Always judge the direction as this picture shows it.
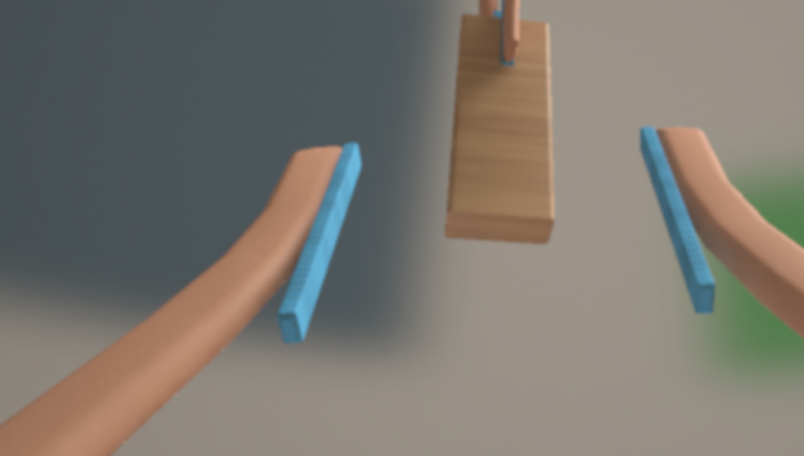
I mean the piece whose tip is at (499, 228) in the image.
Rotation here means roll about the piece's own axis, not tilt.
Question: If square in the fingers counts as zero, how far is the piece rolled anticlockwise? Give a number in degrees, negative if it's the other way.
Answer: 5.2
